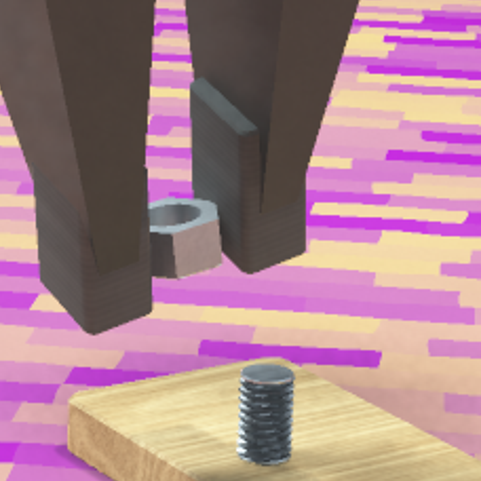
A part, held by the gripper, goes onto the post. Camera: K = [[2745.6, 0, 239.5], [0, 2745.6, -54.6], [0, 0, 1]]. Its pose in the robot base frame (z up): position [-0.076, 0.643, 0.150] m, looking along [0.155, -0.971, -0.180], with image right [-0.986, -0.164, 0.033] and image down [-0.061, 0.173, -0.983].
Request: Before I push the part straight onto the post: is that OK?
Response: No. Tilt the part's tail end 7 degrees right and 4 degrees farther from the camera, pivoting on its bottom. Move the part 13 mm right and 6 mm farther from the camera. Then guide it straight on.
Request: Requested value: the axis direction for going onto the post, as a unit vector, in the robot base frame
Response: [0.00, 0.00, -1.00]
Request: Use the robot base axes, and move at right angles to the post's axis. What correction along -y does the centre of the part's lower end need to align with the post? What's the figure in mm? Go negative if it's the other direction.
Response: 8
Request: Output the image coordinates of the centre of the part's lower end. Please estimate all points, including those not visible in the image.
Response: (175, 261)
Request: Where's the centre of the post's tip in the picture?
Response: (267, 372)
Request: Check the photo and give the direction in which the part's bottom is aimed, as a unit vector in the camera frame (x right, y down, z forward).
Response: [0.10, 0.96, 0.25]
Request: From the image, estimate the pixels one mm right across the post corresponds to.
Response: 7.1
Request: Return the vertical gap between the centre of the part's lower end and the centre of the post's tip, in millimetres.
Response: 18
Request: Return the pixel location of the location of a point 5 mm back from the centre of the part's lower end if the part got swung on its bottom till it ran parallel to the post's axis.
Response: (176, 226)
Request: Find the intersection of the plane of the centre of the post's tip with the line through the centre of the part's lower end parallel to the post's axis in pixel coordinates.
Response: (171, 383)
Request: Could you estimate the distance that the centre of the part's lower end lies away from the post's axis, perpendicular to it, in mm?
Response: 15
